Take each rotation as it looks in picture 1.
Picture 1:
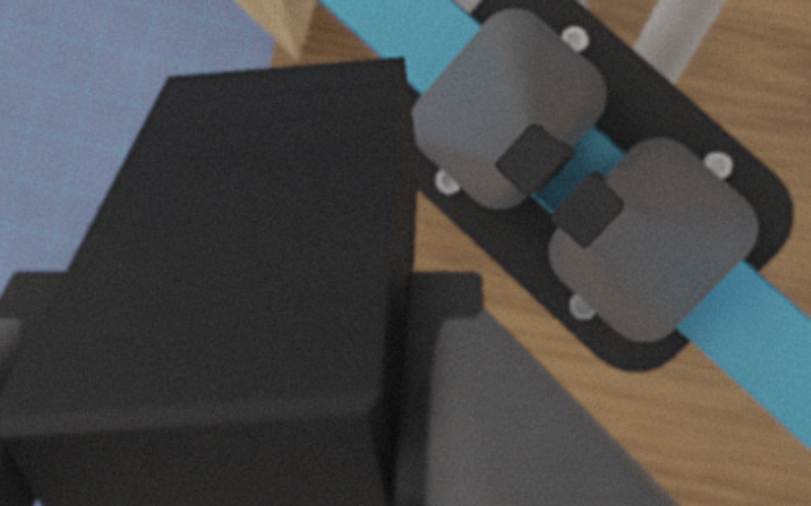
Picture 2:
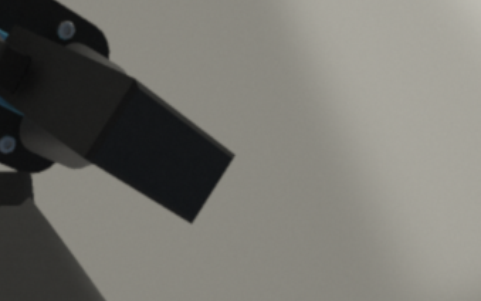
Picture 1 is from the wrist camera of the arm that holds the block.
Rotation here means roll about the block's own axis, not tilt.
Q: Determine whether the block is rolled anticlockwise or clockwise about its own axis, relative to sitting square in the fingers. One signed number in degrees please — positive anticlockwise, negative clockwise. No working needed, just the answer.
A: 5

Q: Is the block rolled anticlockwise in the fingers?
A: yes
